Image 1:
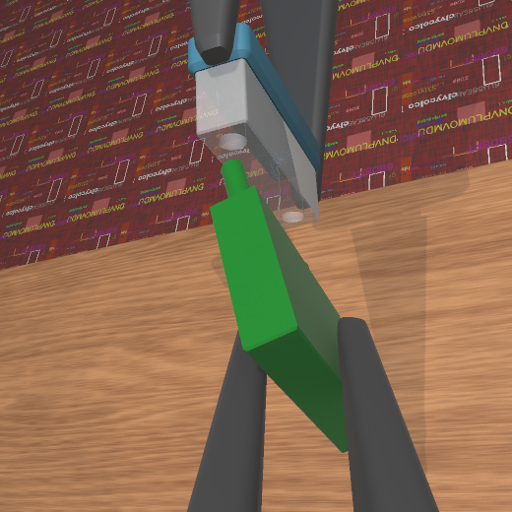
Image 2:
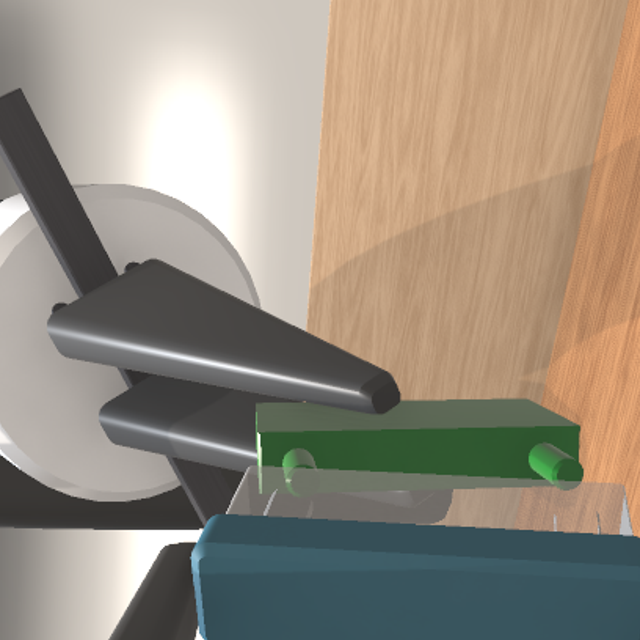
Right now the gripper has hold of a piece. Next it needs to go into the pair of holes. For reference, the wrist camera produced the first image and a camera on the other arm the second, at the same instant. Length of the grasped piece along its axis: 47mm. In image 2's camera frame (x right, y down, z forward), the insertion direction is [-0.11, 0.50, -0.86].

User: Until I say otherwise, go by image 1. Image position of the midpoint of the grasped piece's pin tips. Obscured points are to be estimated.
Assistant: [268, 221]
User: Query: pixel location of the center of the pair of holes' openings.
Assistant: [265, 183]
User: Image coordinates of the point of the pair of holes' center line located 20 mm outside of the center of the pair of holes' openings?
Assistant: [270, 263]
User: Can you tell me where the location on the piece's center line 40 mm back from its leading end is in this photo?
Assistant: [313, 367]
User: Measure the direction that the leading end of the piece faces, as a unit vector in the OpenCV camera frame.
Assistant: [-0.22, -0.76, 0.61]
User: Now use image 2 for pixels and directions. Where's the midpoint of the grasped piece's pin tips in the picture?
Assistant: [438, 478]
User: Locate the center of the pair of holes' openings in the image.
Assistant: [432, 511]
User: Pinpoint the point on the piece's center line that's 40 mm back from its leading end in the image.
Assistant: [398, 432]
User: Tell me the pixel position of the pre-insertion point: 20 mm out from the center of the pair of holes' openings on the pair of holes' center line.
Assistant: [441, 446]
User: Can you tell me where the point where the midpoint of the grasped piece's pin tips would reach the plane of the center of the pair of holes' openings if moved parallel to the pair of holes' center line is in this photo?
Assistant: [433, 511]
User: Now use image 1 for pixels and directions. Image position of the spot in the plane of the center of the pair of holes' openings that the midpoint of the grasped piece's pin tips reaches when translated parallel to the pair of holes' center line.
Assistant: [266, 183]
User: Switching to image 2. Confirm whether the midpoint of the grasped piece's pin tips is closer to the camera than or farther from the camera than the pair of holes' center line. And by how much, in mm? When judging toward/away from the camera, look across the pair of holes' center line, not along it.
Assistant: 0.0 mm
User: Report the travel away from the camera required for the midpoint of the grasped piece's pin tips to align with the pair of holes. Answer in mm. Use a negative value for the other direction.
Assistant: 0.0
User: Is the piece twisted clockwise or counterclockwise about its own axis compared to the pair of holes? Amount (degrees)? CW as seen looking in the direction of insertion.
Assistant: 0 degrees
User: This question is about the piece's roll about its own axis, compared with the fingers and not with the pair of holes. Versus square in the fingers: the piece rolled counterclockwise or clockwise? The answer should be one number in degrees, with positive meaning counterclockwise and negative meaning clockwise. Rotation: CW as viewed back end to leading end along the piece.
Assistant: 23
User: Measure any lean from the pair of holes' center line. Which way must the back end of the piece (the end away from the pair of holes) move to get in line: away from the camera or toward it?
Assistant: Toward it
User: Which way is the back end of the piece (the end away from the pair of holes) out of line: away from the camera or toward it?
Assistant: Away from the camera
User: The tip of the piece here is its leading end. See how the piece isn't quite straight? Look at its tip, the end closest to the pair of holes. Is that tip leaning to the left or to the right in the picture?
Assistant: Right
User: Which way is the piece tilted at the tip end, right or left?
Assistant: Right
